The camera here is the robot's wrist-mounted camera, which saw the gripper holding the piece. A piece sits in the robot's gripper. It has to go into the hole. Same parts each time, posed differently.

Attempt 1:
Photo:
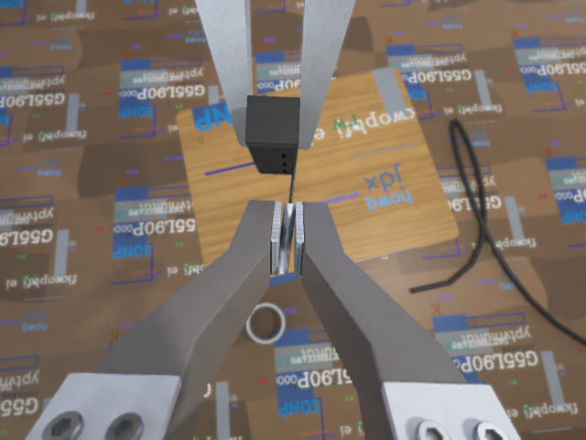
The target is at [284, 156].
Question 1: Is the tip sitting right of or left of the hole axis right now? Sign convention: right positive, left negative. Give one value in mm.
3.7
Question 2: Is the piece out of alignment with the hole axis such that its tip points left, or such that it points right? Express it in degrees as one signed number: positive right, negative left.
4

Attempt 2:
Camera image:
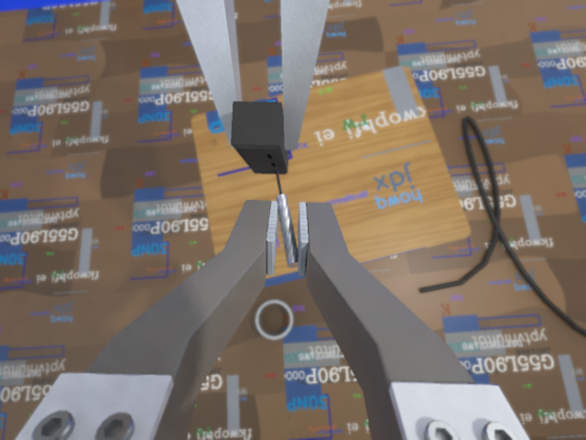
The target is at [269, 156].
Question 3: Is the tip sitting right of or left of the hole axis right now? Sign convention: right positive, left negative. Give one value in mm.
2.7
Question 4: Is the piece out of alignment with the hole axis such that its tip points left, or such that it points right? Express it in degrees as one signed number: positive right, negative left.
-11

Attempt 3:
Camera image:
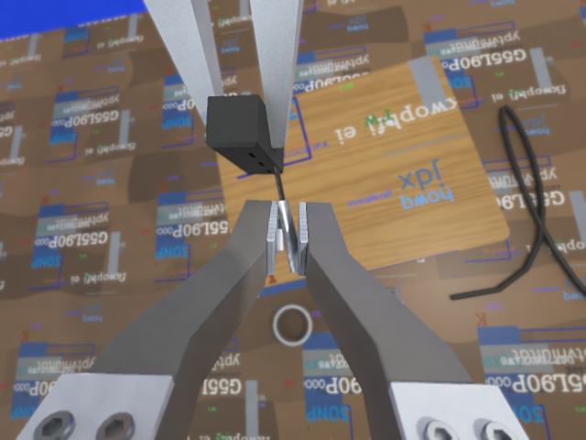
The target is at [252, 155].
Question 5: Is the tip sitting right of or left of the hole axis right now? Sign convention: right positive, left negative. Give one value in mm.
8.5
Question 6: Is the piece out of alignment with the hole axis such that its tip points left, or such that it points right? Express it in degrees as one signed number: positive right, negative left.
-14

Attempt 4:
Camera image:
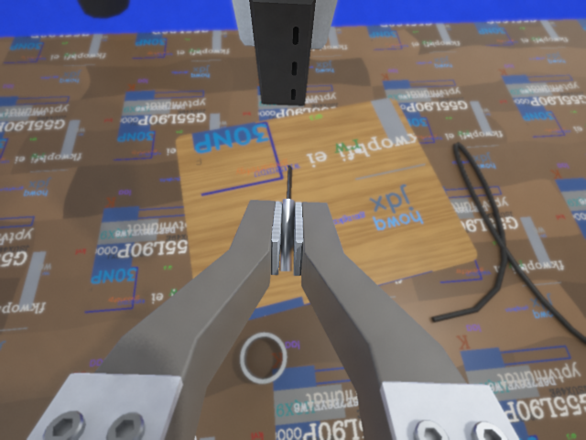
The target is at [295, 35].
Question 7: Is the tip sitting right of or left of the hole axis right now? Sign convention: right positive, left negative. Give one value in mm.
-0.2
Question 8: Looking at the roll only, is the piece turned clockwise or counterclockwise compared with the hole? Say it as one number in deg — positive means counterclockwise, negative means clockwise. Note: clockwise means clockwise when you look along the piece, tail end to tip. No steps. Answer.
11
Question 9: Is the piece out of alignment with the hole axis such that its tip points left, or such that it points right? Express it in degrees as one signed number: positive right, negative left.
0

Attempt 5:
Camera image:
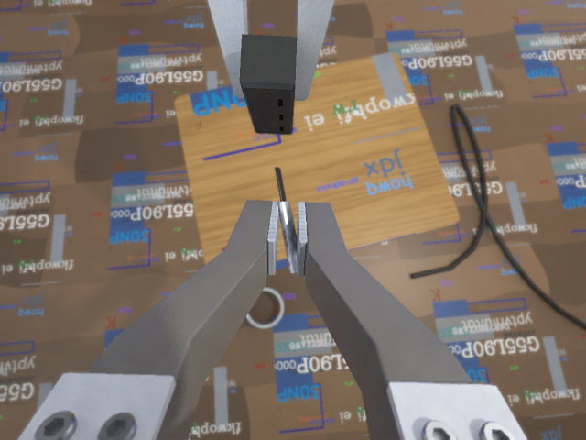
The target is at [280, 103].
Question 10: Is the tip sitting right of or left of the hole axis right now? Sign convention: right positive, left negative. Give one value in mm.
-0.1
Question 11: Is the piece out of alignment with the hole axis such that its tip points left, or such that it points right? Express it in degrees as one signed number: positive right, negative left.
-13

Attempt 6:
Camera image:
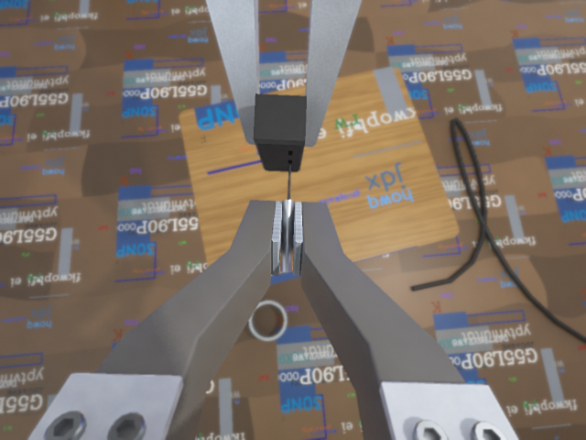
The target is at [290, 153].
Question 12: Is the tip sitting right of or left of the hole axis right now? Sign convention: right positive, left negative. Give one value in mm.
0.0
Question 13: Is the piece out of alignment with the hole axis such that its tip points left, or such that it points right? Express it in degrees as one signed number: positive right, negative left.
0

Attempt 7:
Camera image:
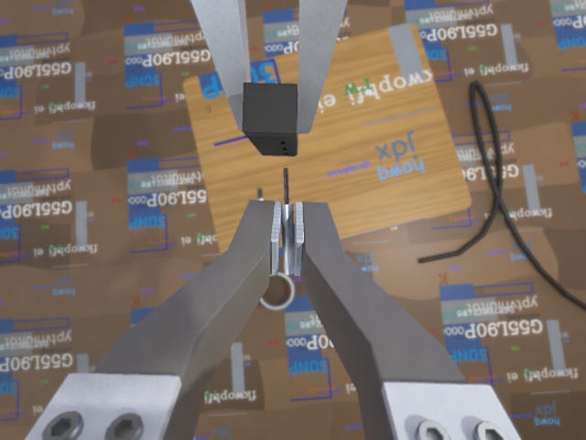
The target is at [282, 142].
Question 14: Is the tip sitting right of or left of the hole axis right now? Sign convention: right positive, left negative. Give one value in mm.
1.2
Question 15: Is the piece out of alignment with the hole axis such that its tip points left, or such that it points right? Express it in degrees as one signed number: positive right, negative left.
-4

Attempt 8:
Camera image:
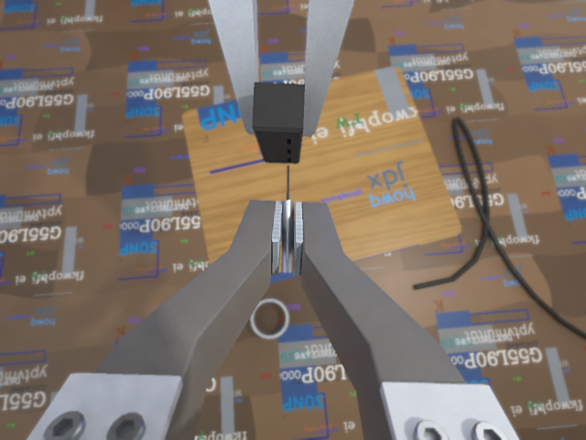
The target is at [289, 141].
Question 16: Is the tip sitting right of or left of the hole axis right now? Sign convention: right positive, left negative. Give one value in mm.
0.0
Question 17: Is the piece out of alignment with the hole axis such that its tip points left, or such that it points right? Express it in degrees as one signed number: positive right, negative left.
-2
